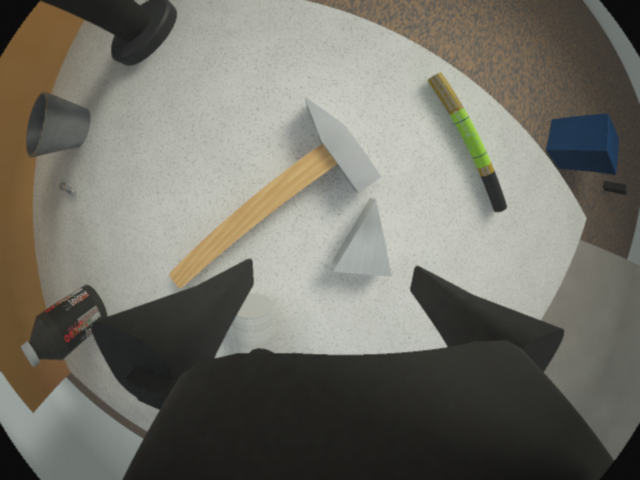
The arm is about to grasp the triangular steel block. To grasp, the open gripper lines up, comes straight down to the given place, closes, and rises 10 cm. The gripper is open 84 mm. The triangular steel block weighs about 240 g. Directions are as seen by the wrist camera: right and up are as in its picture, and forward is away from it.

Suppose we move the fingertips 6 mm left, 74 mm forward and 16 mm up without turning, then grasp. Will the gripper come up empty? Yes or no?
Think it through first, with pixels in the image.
Open fingertips: [271, 240] and [371, 244]
Their height above the table: 5 mm
Way in: a finger hits the triangular steel block at [375, 257].
Answer: Yes

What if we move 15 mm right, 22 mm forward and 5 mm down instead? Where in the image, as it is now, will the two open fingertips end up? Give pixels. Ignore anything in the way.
[287, 275] and [418, 279]

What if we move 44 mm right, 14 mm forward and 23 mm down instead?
[336, 308] and [459, 305]

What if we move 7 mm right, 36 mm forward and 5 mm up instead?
[278, 257] and [401, 262]
